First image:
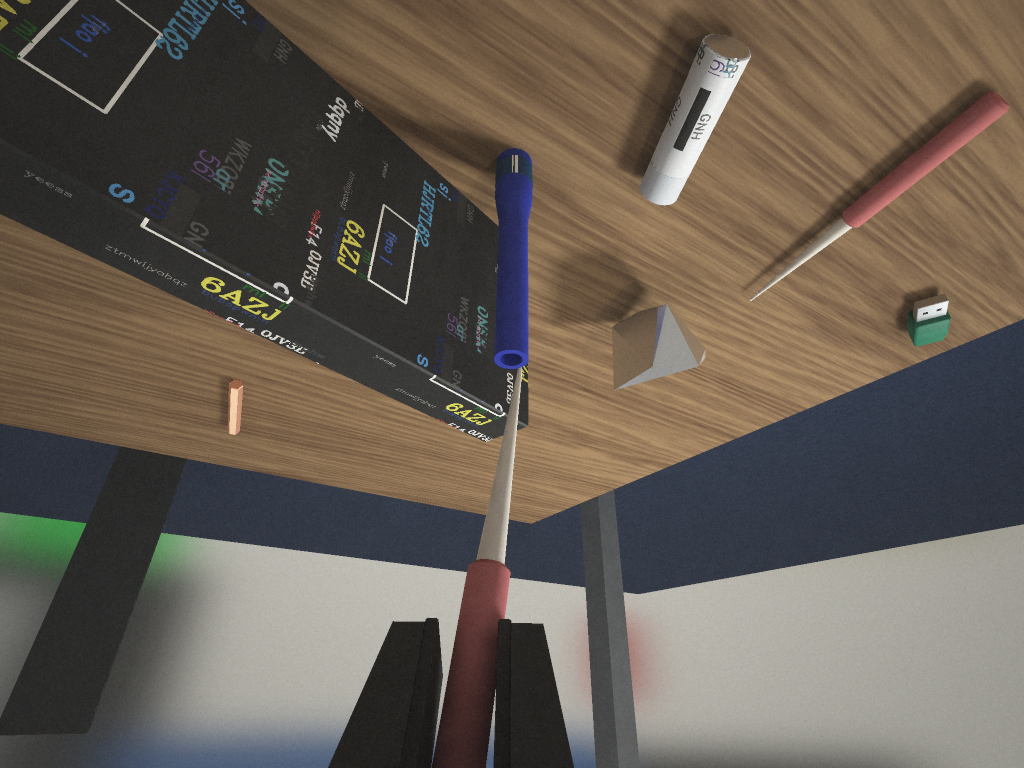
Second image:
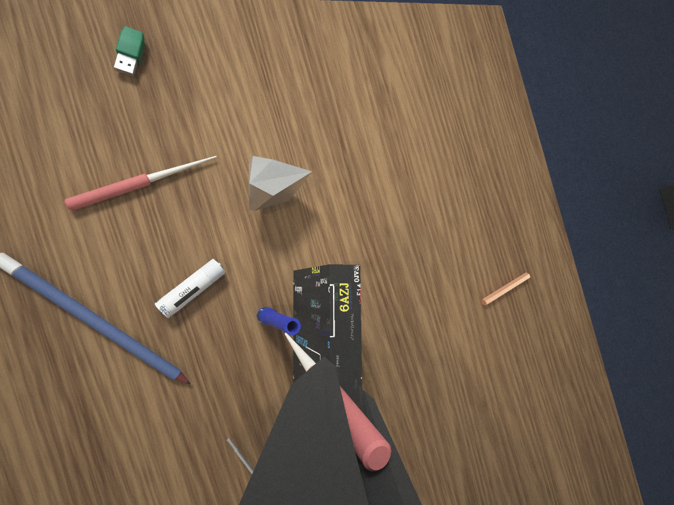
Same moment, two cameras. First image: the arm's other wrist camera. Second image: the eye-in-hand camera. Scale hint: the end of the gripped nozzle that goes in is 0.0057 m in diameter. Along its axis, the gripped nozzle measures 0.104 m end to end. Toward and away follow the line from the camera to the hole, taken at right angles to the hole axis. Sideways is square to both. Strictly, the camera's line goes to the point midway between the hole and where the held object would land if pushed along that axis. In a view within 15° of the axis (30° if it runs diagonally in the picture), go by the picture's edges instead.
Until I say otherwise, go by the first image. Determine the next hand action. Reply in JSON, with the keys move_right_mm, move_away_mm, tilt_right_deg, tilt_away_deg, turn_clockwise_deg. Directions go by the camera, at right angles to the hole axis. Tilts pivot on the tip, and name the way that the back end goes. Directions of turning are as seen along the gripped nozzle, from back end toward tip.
{"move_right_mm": -2.4, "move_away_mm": 5.9, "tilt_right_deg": 7, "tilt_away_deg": 8, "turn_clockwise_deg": 0}
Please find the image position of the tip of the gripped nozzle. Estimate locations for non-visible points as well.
(520, 369)
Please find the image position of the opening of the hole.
(511, 359)
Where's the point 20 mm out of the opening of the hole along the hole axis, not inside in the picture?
(510, 424)
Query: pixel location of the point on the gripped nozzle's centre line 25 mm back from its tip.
(507, 451)
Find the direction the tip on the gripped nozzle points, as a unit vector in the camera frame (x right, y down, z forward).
[0.13, -0.77, 0.63]
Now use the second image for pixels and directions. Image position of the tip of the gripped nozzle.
(285, 333)
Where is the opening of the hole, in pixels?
(292, 326)
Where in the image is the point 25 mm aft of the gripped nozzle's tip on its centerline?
(298, 350)
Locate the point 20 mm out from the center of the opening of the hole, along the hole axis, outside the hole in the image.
(302, 330)
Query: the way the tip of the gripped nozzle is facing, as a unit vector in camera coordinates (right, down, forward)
[-0.37, -0.09, 0.92]
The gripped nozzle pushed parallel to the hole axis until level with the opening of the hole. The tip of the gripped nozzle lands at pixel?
(282, 332)
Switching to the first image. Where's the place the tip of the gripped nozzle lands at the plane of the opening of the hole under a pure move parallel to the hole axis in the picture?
(520, 347)
